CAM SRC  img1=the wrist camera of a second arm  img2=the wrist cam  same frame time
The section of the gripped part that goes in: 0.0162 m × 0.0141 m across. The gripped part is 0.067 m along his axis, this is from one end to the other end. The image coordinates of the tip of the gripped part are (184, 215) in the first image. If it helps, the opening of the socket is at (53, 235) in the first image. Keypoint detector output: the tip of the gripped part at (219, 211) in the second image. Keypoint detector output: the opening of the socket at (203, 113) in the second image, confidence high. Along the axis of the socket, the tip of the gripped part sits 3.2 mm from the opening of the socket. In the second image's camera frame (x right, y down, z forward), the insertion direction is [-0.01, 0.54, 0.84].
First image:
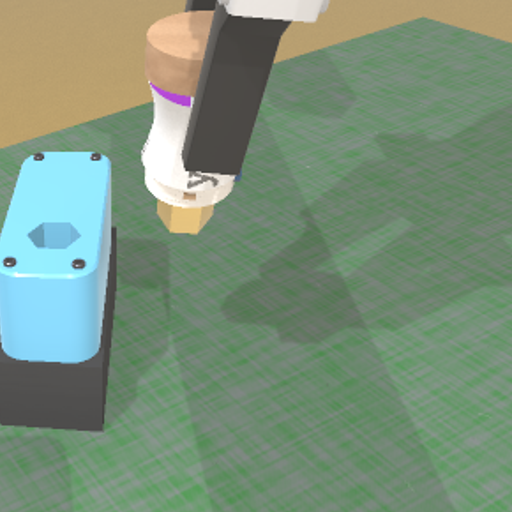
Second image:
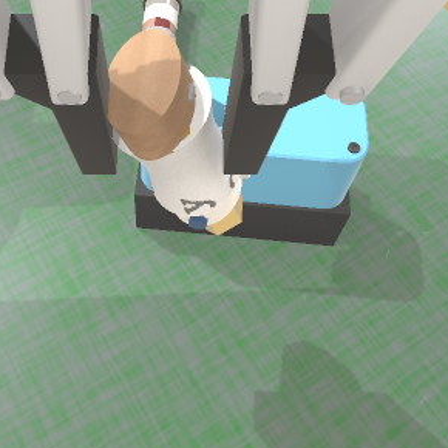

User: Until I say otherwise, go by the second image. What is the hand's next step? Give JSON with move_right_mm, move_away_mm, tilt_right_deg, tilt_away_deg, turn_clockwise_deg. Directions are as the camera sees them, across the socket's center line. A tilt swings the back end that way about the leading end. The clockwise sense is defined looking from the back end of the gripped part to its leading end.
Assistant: {"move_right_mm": -9.3, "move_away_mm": 38.0, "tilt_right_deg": 19, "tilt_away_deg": 3, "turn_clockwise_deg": -1}
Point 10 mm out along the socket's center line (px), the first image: (52, 206)
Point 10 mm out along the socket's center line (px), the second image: (205, 95)
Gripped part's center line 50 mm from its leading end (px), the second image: (166, 120)
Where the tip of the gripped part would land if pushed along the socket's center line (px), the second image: (219, 216)
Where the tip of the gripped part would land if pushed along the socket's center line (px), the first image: (183, 224)
